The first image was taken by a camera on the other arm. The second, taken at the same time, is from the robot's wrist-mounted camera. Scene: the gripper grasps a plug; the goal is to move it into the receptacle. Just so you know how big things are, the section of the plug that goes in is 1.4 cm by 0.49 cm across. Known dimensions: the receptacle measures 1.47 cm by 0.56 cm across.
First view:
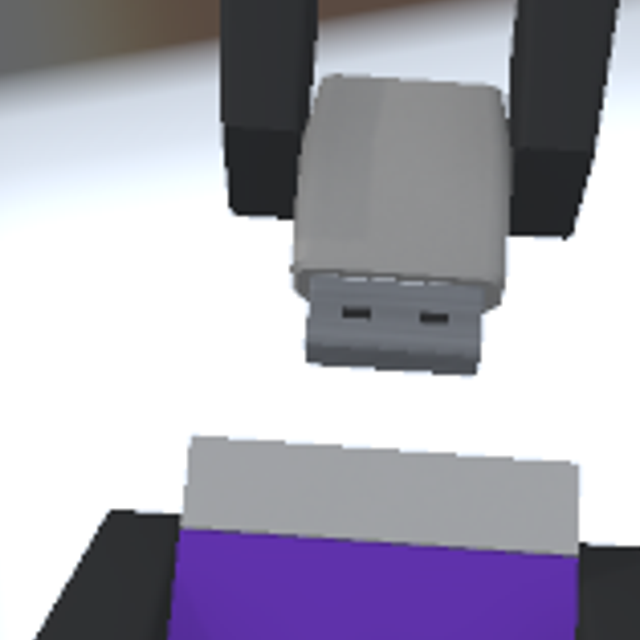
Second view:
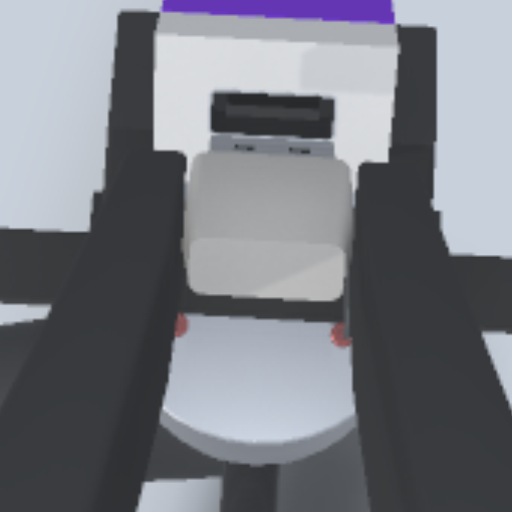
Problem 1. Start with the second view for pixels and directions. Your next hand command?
It's lined up and straight, so guide it straight in.
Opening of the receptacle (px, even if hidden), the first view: [381, 489]
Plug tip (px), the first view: [391, 360]
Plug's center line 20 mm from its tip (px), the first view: [407, 138]
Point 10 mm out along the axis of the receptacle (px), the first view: [389, 370]
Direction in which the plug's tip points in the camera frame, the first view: [-0.07, 0.94, -0.34]
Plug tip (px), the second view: [271, 156]
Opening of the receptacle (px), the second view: [272, 115]
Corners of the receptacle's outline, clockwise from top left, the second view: [212, 90], [335, 97], [332, 139], [210, 132]
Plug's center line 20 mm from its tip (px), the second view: [267, 249]
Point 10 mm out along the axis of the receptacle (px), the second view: [270, 154]
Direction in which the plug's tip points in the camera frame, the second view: [0.05, -0.42, 0.91]
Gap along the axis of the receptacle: 11 mm
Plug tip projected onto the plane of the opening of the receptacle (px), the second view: [273, 114]
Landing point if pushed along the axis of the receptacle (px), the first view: [382, 490]
